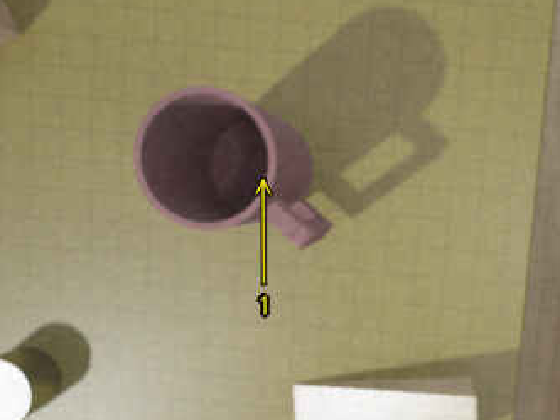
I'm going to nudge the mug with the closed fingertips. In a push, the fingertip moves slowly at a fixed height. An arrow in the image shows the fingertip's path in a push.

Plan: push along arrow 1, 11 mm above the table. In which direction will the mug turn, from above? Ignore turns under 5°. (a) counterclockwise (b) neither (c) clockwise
b
